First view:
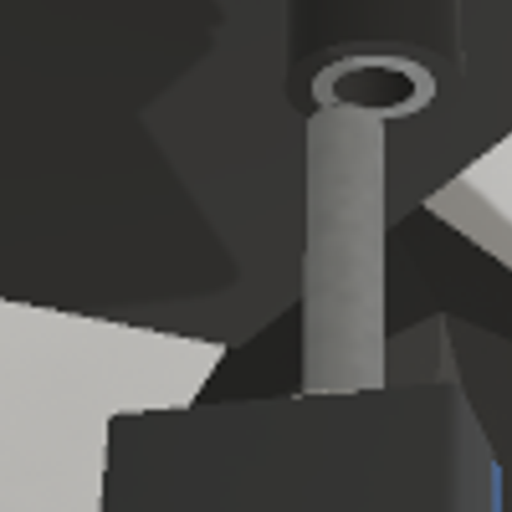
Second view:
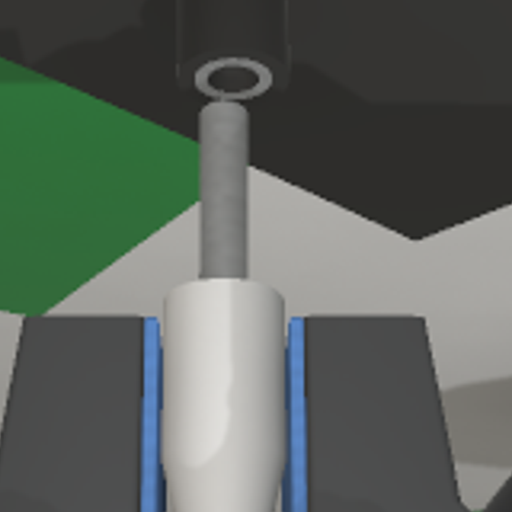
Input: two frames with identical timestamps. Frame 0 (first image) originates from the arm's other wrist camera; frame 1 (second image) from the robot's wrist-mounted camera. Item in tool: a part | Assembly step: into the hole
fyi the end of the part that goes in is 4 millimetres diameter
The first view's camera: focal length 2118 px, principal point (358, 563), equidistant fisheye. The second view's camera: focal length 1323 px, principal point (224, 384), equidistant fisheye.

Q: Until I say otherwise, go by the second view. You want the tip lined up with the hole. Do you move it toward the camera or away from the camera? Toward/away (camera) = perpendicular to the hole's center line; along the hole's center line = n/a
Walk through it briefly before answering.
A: The second view: tip at (223, 107), hole at (233, 79)
The first view: tip at (345, 115), hole at (373, 87)
Let g be the gap along the axis, d the offset away from the second view's camera, and s the offset to the right in the second view
s ≈ -0.8 mm
In the second view it looks 2.4 mm out along the axis: 0.85 g + 0.53 d = 2.4
In the first view it looks -1.5 mm across the axis (right is positive): -0.97 d + 0.22 s = -1.5
Solving: g = 2.0 mm, d = 1.4 mm
Final answer: toward
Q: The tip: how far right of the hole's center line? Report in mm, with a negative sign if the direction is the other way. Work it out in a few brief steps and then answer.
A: Tip at (223, 107), hole at (233, 79)
Gap along the axis ≈ 2.0 mm
Pushed straight in, it lands at (223, 87)
Its miss has a component of 9.5 px left
Scale that way ≈ 11.66 px/mm
Offset = 9.5 / 11.66 = 0.8 mm
Final answer: -0.8
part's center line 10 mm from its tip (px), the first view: (344, 283)
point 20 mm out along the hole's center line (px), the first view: (378, 431)
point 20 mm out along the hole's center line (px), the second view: (235, 294)
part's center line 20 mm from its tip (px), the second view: (223, 325)
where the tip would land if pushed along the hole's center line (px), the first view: (344, 83)
